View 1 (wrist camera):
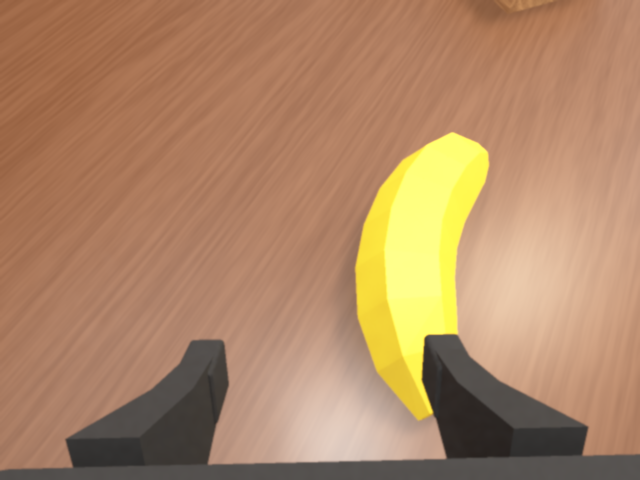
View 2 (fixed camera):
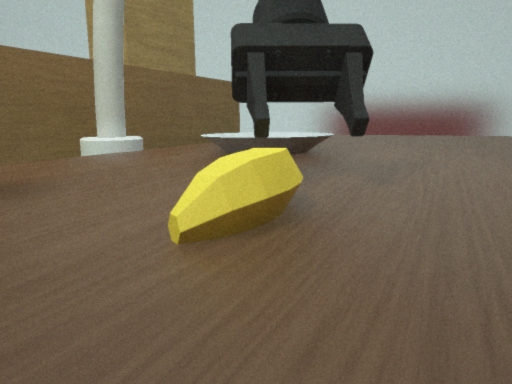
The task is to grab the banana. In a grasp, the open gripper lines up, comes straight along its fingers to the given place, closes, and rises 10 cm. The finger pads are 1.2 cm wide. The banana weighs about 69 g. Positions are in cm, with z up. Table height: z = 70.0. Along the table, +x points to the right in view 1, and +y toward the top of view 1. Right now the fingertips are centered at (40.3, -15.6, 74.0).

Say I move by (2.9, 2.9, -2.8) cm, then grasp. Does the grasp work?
Yes

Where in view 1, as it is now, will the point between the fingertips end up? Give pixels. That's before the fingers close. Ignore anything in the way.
(404, 299)

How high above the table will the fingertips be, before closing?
1.1 cm
